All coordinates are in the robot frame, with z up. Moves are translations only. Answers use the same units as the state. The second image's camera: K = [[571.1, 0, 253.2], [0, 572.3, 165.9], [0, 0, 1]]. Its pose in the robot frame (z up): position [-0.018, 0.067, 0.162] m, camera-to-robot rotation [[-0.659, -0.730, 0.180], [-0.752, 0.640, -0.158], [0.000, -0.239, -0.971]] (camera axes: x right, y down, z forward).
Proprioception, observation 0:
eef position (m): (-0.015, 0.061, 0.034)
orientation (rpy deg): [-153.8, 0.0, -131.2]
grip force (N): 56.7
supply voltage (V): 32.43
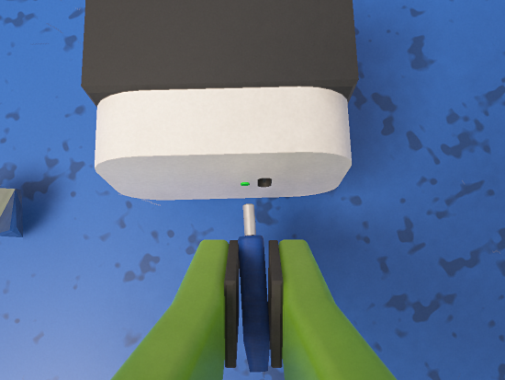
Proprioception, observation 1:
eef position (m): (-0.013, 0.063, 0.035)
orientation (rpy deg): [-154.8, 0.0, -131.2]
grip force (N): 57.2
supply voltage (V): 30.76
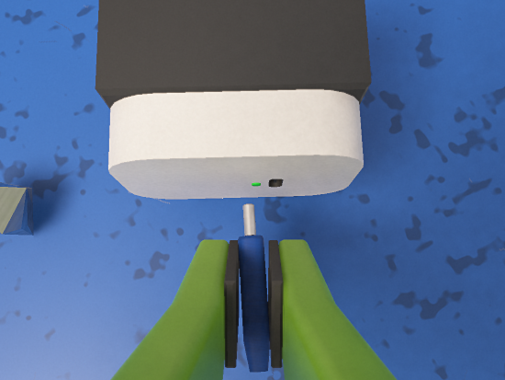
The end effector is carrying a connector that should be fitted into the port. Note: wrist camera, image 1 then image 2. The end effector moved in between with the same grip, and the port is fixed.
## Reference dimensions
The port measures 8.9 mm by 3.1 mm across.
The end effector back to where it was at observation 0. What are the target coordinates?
(-0.015, 0.061, 0.034)
